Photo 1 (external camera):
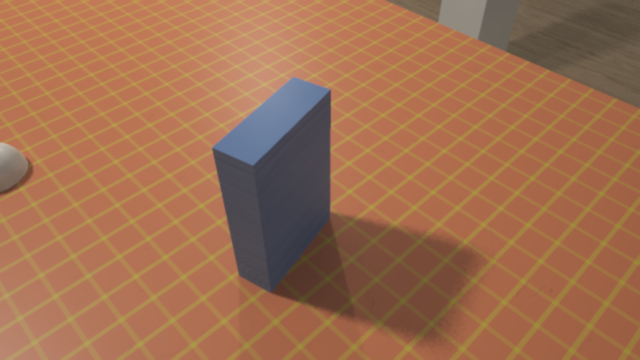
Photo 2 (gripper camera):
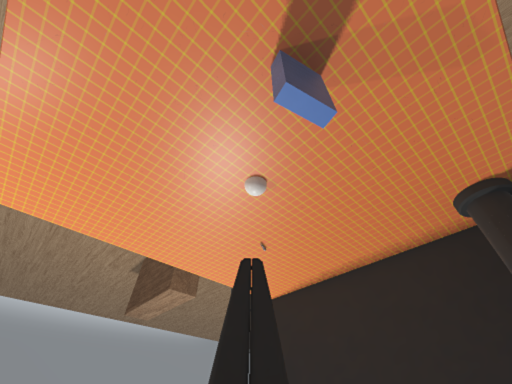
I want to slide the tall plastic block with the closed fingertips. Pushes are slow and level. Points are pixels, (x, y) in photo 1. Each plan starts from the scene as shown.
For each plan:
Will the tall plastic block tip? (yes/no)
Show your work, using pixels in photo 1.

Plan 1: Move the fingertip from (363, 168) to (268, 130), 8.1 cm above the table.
Center of mass: (281, 189)
The push is 8.1 cm up, and the edge of the base is 1.0 cm past the center of mass.
Tipping takes table friction over about 0.1, and most tables have more.
Answer: yes

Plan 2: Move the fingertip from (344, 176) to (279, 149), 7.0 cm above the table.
Center of mass: (281, 189)
The push is 7.0 cm up, and the edge of the base is 1.0 cm past the center of mass.
Tipping takes table friction over about 0.1, and most tables have more.
Answer: yes
